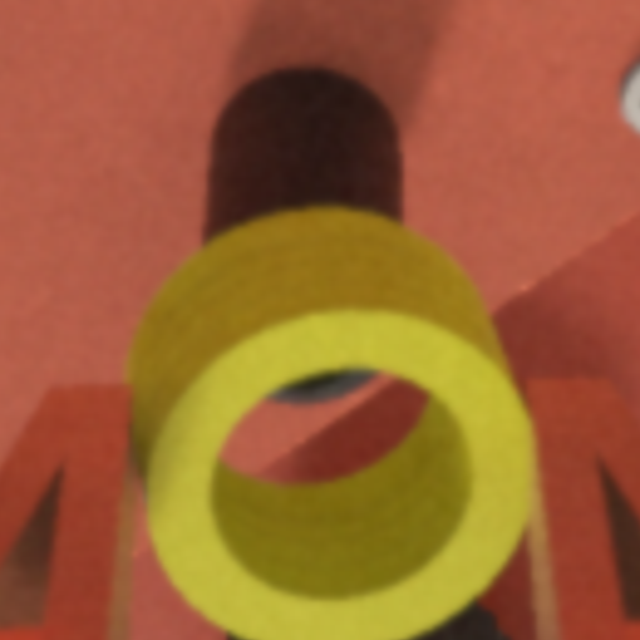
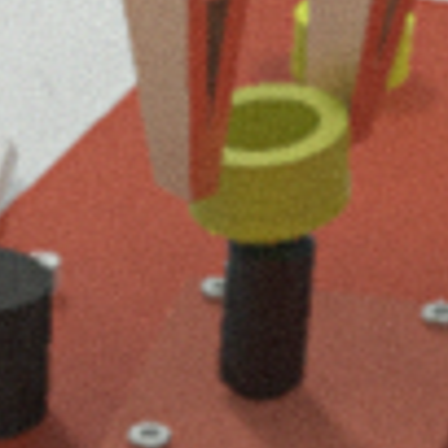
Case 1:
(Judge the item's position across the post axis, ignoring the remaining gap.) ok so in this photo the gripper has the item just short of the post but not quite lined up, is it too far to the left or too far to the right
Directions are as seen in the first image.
too far to the right
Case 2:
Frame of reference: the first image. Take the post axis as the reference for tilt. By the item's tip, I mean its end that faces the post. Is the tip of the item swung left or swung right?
It's swung left.
